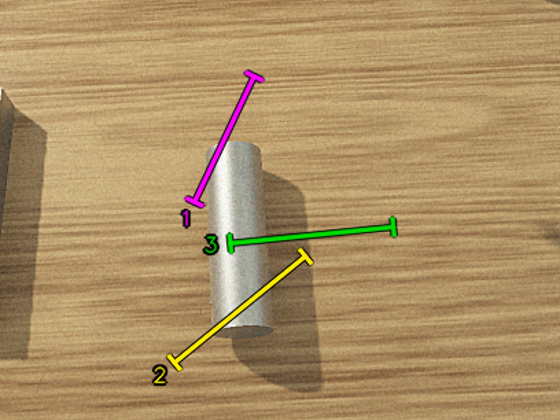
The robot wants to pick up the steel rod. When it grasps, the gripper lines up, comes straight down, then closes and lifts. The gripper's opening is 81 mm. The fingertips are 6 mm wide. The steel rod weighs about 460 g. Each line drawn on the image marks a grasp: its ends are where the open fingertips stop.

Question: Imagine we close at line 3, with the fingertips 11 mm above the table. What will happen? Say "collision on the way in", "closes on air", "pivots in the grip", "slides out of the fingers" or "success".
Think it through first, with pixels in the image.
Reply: Open fingertips: (230, 243) and (393, 227)
Way in: a finger hits the steel rod at (229, 237).
Answer: collision on the way in
